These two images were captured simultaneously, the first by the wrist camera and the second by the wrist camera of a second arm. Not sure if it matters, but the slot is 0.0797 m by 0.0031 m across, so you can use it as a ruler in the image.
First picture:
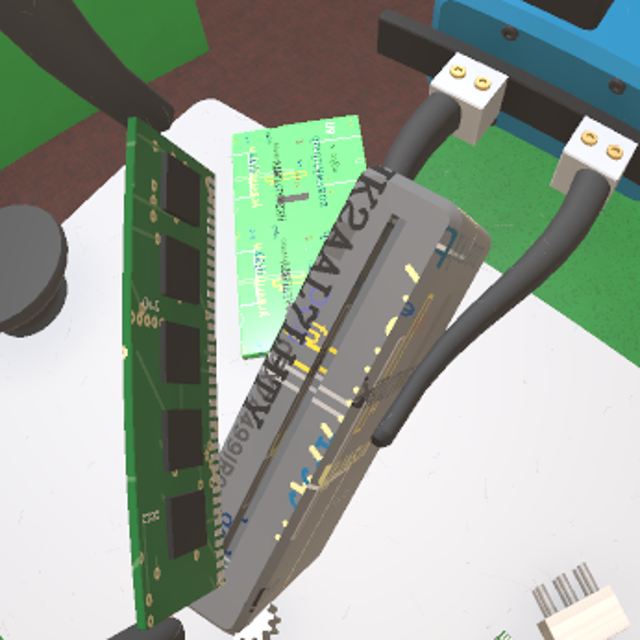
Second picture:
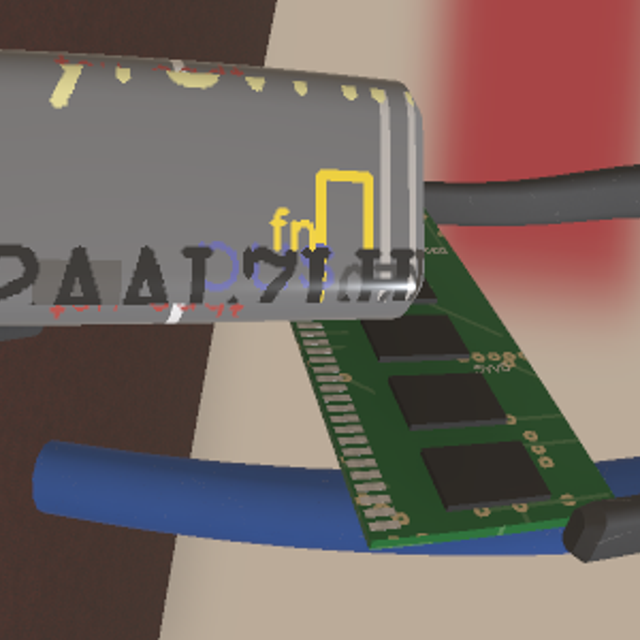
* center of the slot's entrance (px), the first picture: [300, 405]
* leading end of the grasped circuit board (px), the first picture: [213, 376]
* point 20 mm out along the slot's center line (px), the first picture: [258, 421]
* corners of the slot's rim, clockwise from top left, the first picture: [391, 214], [405, 222], [224, 570], [212, 562]
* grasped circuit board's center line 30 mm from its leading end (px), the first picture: [137, 370]
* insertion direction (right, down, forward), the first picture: [0.25, -0.14, 0.96]
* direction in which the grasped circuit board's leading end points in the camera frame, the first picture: [0.17, -0.01, 0.98]
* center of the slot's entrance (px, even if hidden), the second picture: [252, 221]
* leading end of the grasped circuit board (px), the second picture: [295, 334]
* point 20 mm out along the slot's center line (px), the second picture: [381, 224]
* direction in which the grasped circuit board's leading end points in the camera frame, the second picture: [-0.97, 0.00, -0.23]
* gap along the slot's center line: 0.73 cm
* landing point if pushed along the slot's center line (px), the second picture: [247, 335]
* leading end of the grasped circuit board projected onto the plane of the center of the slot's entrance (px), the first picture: [229, 372]
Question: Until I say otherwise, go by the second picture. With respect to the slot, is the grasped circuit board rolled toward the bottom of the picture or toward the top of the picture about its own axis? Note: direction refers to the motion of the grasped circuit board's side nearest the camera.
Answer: down
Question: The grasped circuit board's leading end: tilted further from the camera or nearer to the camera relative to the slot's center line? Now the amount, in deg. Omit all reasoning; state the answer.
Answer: further, 9 degrees
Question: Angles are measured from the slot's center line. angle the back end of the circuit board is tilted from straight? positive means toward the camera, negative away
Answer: +9°
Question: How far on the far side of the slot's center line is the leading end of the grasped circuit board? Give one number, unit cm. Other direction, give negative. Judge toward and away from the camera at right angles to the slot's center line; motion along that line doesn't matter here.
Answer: +0.21
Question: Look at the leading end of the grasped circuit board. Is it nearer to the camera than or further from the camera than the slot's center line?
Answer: further
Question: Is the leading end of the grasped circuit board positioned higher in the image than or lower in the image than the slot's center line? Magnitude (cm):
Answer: lower, 1.57 cm
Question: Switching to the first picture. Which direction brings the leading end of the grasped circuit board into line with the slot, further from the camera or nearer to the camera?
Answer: nearer
